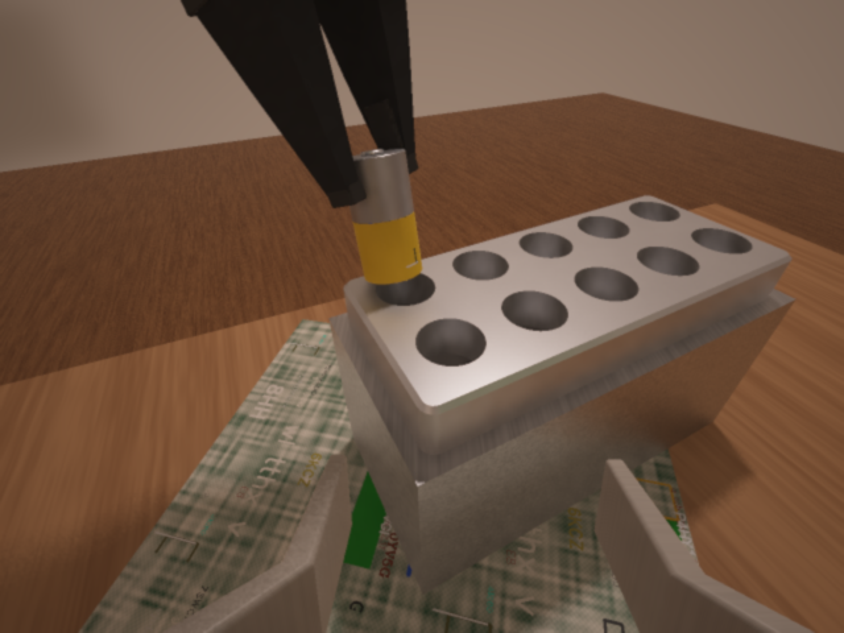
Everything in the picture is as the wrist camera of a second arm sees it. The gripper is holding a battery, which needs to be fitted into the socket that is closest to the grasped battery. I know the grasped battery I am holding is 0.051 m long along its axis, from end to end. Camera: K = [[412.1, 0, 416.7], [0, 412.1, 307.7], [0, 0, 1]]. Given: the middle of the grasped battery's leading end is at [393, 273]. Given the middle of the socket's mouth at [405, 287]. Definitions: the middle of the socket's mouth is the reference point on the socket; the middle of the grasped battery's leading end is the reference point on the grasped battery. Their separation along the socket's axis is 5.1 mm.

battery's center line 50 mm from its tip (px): [372, 154]
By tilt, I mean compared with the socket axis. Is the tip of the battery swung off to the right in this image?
Yes.
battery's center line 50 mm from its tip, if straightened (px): [385, 159]
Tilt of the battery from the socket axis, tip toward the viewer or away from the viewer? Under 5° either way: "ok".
toward
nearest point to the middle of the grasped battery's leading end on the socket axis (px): [405, 278]
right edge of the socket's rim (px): [435, 285]
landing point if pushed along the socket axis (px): [394, 282]
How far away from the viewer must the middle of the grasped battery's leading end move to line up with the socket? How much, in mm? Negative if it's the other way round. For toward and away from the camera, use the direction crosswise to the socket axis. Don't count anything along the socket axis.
-4.3
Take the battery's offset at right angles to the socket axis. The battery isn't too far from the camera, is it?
Yes, it is.
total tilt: 14°
